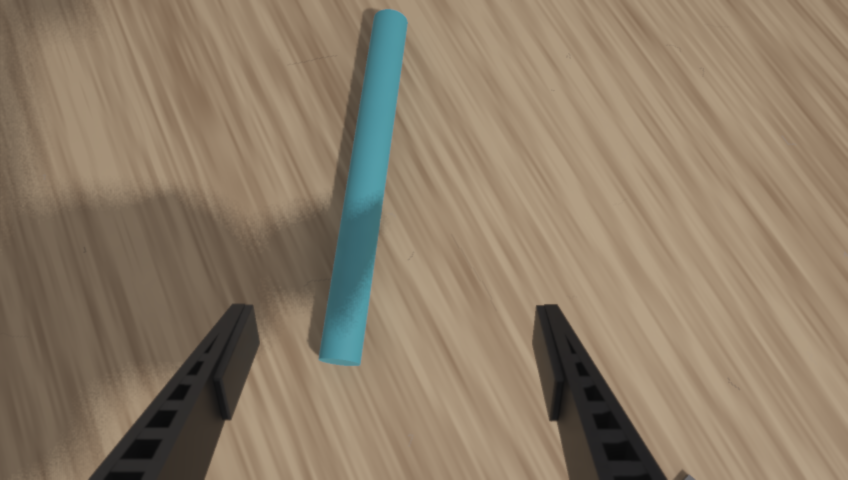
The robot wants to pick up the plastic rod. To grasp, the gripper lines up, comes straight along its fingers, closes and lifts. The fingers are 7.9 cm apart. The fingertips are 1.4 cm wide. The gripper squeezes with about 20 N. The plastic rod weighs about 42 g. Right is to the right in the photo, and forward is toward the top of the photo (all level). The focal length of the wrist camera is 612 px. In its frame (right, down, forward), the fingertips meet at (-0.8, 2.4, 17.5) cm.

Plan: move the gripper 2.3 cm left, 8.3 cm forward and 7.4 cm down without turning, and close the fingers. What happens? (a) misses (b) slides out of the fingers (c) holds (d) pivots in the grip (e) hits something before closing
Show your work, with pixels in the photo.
Open fingertips: (266, 176) and (443, 176)
Their height above the table: 2.6 cm
Way in: clear.
Between the pads: nothing. They close 0.4 cm to the side of it.
Answer: a
